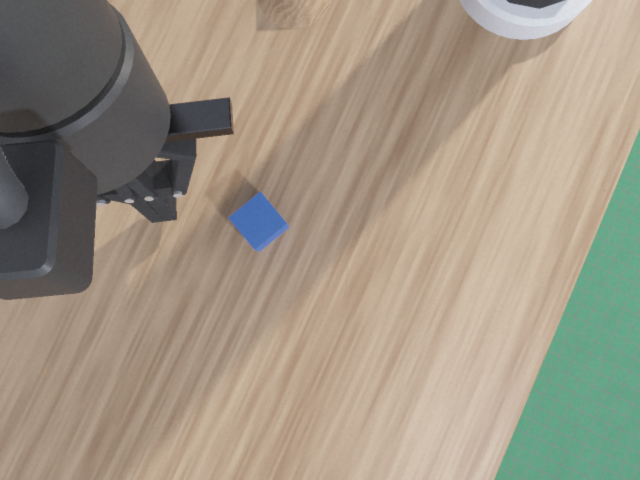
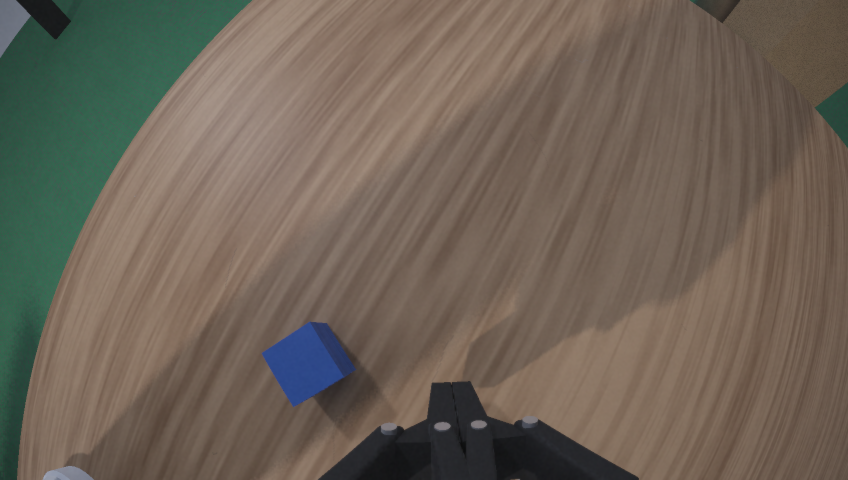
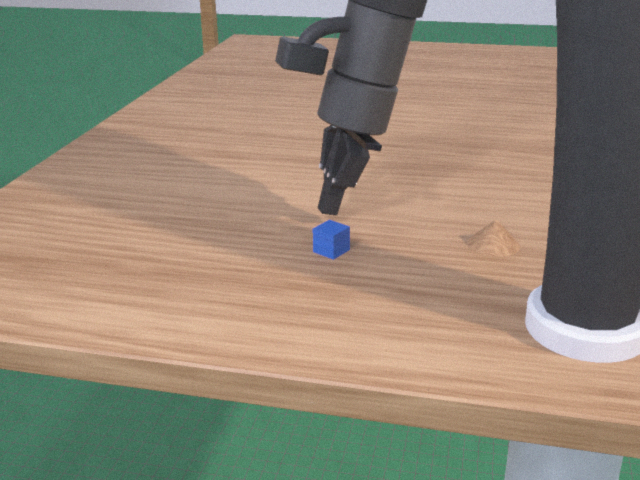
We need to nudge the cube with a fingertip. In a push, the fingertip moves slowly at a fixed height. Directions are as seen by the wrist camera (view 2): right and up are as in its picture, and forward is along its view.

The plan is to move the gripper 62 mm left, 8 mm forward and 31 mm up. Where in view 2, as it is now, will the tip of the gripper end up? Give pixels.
(298, 316)

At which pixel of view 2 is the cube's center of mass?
(310, 362)

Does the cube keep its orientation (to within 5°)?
No

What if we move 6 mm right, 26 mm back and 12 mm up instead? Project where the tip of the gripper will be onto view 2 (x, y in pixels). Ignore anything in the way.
(477, 400)

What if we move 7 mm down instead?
(450, 416)

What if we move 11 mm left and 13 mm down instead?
(423, 429)
